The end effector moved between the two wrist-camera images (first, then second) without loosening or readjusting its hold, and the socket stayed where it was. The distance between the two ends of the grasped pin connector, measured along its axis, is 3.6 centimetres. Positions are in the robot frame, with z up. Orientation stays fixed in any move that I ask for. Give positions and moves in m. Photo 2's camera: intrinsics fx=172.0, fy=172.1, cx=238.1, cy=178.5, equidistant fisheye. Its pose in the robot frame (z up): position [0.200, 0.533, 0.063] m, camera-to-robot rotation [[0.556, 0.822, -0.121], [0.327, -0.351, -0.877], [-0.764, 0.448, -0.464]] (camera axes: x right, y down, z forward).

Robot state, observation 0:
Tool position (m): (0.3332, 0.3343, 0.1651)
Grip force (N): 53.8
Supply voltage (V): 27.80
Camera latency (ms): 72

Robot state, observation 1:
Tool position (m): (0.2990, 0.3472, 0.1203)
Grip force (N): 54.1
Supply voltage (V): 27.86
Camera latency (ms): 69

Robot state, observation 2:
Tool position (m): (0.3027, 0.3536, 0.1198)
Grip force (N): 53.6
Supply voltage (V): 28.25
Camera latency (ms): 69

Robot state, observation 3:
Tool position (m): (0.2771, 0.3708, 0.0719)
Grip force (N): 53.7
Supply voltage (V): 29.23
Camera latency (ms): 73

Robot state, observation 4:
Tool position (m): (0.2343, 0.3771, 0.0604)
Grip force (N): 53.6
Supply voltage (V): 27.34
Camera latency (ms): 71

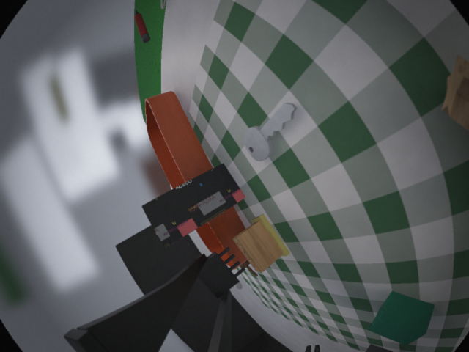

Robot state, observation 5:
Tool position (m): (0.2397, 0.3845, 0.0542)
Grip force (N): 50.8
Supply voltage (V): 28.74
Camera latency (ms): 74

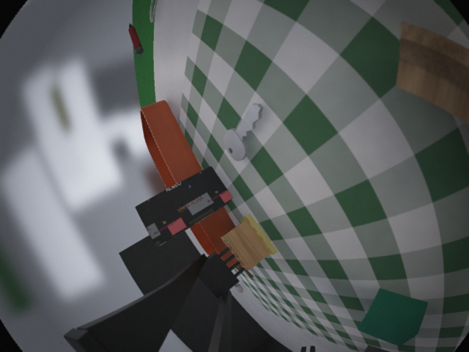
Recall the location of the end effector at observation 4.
(0.2343, 0.3771, 0.0604)
